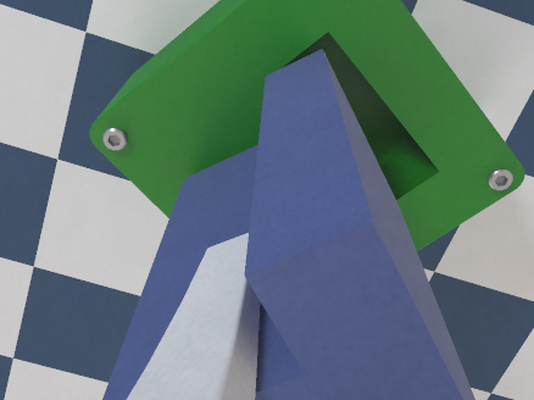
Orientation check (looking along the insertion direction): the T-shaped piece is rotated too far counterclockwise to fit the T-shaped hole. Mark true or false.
False

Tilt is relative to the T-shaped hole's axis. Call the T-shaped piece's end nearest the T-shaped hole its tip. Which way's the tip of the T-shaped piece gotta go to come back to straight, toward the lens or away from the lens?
Toward

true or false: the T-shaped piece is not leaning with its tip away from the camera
false

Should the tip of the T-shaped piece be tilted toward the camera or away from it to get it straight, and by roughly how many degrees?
Toward the camera, 1.8°

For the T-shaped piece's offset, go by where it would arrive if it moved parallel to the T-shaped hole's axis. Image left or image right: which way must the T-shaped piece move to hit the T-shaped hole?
Image right

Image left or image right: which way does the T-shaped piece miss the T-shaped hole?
Image left
